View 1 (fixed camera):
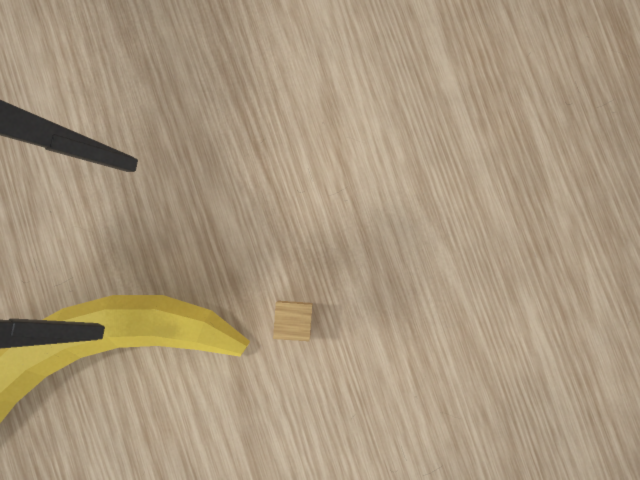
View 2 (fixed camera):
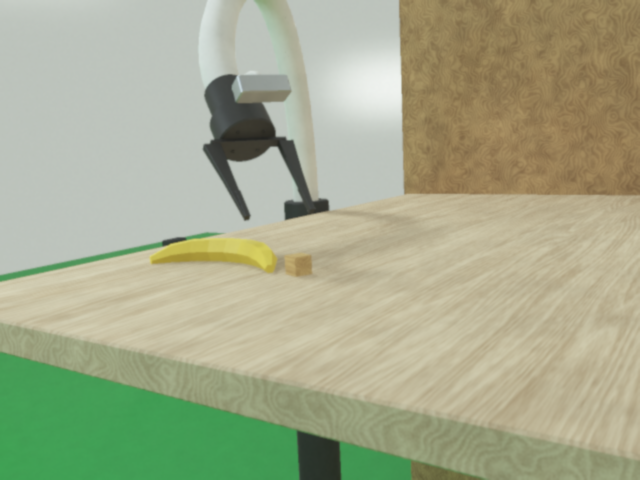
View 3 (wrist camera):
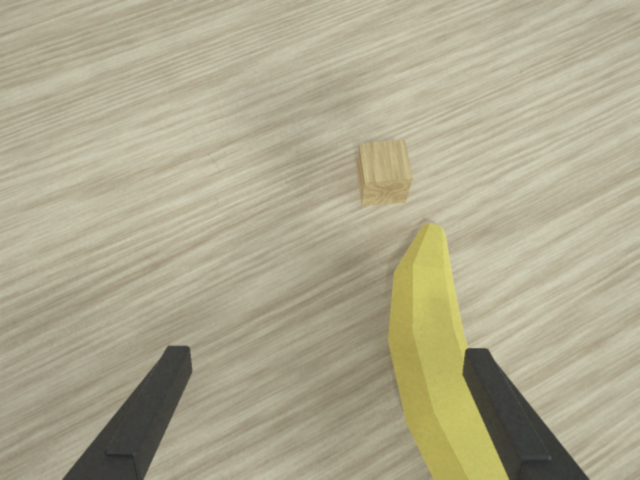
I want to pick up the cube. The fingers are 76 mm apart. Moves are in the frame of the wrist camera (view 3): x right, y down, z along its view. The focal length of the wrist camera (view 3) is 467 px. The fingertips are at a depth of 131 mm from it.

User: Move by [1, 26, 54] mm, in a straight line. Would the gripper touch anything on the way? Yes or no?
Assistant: Yes

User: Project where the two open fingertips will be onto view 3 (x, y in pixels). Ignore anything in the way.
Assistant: [231, 389] and [422, 391]

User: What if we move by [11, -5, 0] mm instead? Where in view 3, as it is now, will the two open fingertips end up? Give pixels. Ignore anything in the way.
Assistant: [229, 340] and [501, 342]

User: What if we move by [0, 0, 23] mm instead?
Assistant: [211, 341] and [441, 343]
